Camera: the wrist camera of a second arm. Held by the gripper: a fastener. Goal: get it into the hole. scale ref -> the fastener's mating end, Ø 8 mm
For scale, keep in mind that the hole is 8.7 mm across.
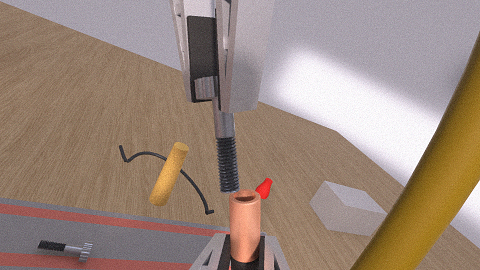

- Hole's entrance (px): [244, 195]
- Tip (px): [230, 190]
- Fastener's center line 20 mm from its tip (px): [225, 139]
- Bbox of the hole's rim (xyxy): [233, 190, 255, 201]
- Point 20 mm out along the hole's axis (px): [244, 147]
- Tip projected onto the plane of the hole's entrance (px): [230, 198]
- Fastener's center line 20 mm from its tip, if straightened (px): [228, 141]
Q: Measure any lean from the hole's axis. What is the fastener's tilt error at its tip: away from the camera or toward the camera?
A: The tip is off by 11° toward the camera.
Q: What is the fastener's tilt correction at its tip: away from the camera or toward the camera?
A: The tip needs 11° away from the camera.
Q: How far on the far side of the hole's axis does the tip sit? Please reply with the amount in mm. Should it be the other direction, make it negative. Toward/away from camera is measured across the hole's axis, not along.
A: -1.9
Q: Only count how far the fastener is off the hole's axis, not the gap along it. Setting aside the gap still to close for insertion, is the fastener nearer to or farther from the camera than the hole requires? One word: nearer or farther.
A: nearer
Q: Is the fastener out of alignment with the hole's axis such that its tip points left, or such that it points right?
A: Right
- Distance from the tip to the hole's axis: 6.0 mm
